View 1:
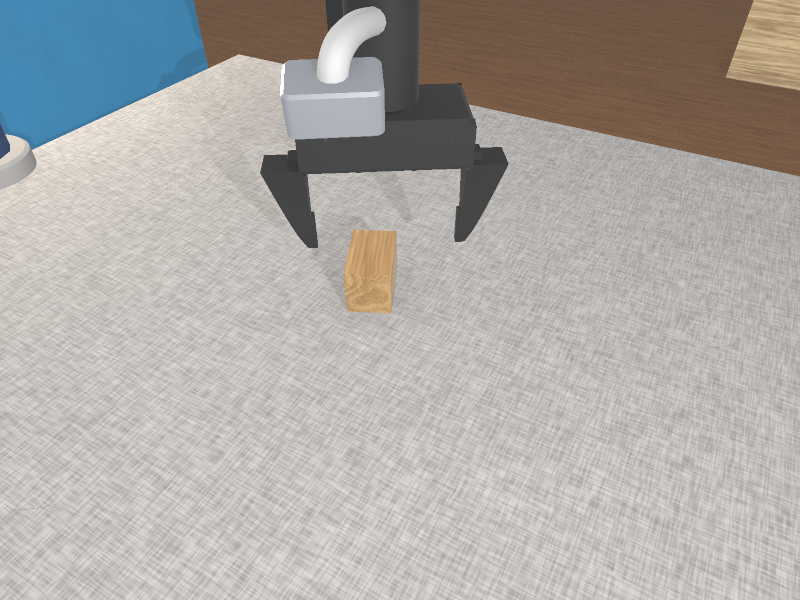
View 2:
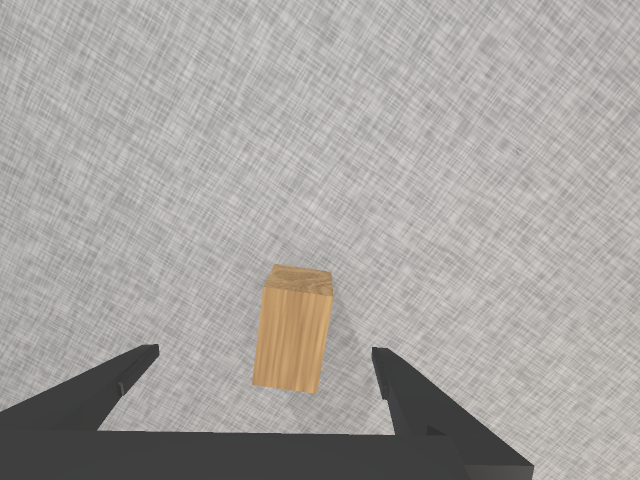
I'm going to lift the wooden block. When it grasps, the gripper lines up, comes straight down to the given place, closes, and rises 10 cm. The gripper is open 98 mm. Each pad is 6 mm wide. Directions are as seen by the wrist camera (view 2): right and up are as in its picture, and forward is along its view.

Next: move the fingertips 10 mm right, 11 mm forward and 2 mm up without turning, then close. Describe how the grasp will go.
It's held firmly, and lifts cleanly.

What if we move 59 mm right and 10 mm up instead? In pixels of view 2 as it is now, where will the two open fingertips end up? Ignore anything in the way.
[288, 327] and [500, 329]

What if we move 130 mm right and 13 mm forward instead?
[431, 340] and [626, 343]

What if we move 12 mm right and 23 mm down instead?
[185, 399] and [397, 402]
